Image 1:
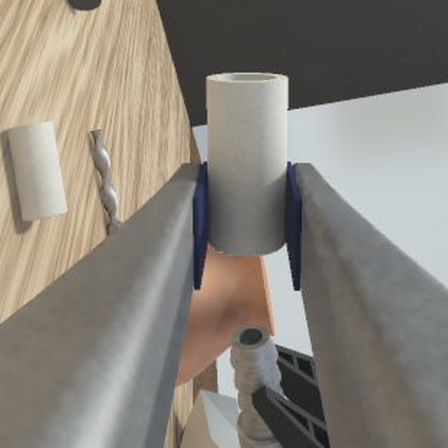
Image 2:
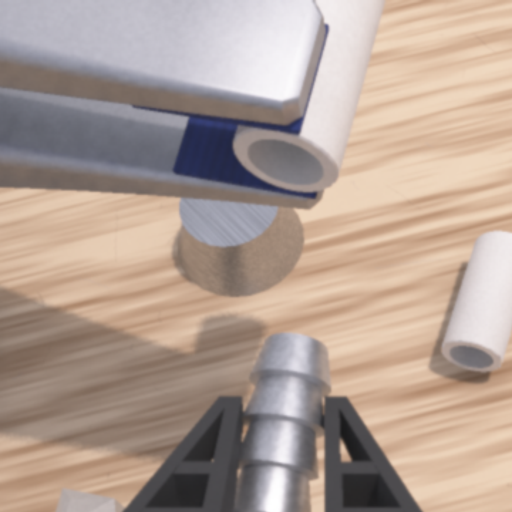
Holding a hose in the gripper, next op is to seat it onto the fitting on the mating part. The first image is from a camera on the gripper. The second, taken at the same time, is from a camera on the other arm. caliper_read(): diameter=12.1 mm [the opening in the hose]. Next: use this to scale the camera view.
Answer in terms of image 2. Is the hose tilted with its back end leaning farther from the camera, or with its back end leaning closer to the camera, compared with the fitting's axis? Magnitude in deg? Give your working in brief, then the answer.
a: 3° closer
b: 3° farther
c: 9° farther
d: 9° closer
Leading end at (285, 163)
20 mm back along its center line: (317, 48)
If it were straight, that would be at (304, 61)
The difference has a component of 16.8 px closer to the camera
At about 5.12 px/mm, that's 16.8 / 5.12 = 3.3 mm
Its back end leans asin(3.3 / 20) = 9° that way, so its leading end points farther from the camera
Final answer: d
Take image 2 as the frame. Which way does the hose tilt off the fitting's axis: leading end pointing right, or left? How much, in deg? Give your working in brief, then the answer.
Leading end at (285, 163)
20 mm back along its center line: (317, 48)
If it were straight, that would be at (304, 61)
The difference has a component of 11.0 px right
At about 6.29 px/mm, that's 11.0 / 6.29 = 1.7 mm
Its back end leans asin(1.7 / 20) = 5° that way, so its leading end points left
Final answer: left, 5°
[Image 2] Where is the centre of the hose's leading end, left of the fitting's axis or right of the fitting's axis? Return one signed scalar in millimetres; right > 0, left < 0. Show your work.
Leading end at (285, 163), fitting at (296, 346)
Gap along the axis ≈ 28.8 mm
Pushed straight on, it lands at (253, 333)
Its miss has a component of 44.6 px left
Scale that way ≈ 7.09 px/mm
Offset = 44.6 / 7.09 = 6.3 mm
Final answer: -6.3
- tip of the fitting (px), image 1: (250, 336)
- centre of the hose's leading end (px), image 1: (247, 241)
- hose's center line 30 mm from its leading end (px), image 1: (247, 103)
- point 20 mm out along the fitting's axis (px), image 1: (238, 263)
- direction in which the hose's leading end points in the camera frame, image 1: [0.00, 0.99, 0.17]
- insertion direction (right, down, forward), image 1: [0.15, 0.95, 0.28]
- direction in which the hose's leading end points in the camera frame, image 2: [-0.25, 0.96, -0.14]
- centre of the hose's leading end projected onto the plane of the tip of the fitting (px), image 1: (264, 351)
